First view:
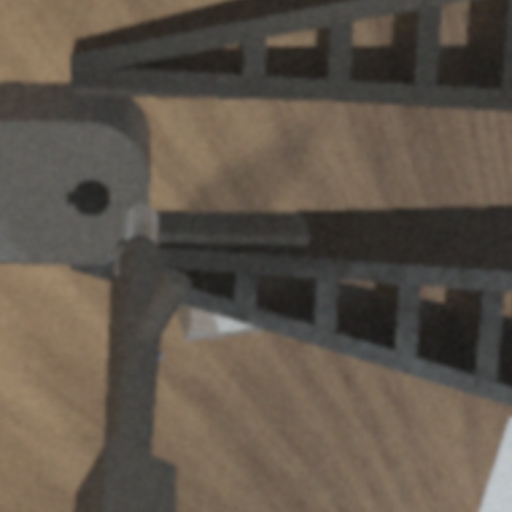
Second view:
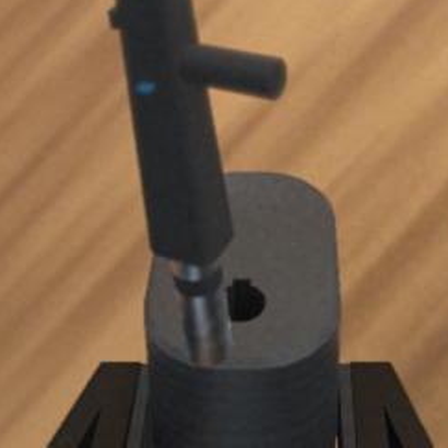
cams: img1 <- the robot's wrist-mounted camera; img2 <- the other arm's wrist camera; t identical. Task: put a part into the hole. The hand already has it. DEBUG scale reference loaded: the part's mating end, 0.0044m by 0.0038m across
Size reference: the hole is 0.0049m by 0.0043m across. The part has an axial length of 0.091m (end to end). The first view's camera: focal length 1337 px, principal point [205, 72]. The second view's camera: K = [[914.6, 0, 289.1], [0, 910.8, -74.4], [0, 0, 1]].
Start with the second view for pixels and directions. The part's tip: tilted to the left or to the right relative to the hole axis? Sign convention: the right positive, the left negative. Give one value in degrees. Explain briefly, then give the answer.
Tip at [209, 348]
30 mm back along its center line: [156, 19]
If it were straight, that would be at [195, 18]
The difference has a component of 39.0 px to the left
At about 14.83 px/mm, that's 39.0 / 14.83 = 2.6 mm
Its back end leans asin(2.6 / 30) = 5° that way, so its tip points to the right
Answer: 5
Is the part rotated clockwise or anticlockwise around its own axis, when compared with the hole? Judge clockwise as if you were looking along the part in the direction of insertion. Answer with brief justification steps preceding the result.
Across its tip, its midline runs from [190, 342] to [230, 355]
Matched to the hole, that would run from [186, 350] to [233, 347]
So it's rolled about 26° clockwise
Answer: clockwise
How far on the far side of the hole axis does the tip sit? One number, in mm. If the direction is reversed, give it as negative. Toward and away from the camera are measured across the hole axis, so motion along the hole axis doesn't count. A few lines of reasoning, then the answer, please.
The second view: tip at [209, 348], hole at [240, 302]
The first view: tip at [141, 219], hole at [91, 198]
Let g be the gap along the axis, d the offset away from the second view's camera, and s the offset to the right in the second view
s ≈ -2.7 mm
In the second view it looks -3.3 mm out along the axis: 0.71 g + 0.7 d + 0.02 s = -3.3
In the first view it looks 6.0 mm across the axis (right is positive): -0.97 d - 0.24 s = 6.0
Solving: g = 0.9 mm, d = -5.5 mm
Answer: -5.5
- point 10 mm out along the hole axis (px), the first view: [85, 232]
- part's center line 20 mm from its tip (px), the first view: [136, 313]
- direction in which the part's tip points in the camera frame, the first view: [-0.02, -0.36, 0.93]
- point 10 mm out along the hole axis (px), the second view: [237, 209]
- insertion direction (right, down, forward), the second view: [0.00, 0.93, 0.38]
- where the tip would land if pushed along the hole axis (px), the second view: [210, 356]
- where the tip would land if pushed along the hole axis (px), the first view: [141, 216]
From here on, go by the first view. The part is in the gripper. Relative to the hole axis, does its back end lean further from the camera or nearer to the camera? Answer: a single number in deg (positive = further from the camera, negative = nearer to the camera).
5
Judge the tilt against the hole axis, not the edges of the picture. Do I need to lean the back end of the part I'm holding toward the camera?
Yes.
